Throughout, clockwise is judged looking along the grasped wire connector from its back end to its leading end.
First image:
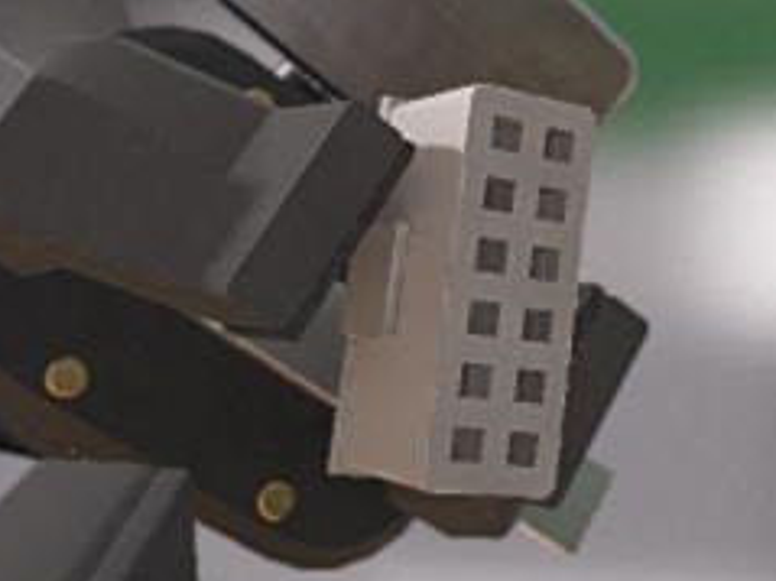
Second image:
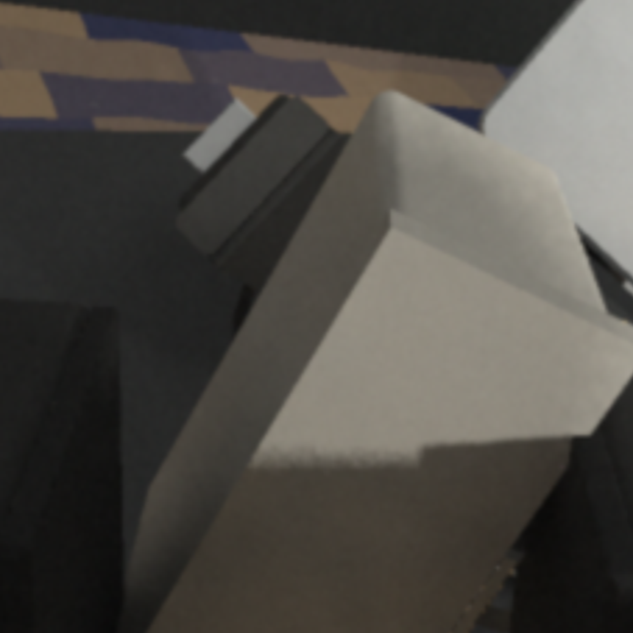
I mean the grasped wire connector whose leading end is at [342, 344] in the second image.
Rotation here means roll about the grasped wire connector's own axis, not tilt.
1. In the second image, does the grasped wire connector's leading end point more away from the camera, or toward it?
away

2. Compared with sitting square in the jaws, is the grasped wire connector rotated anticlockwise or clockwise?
clockwise
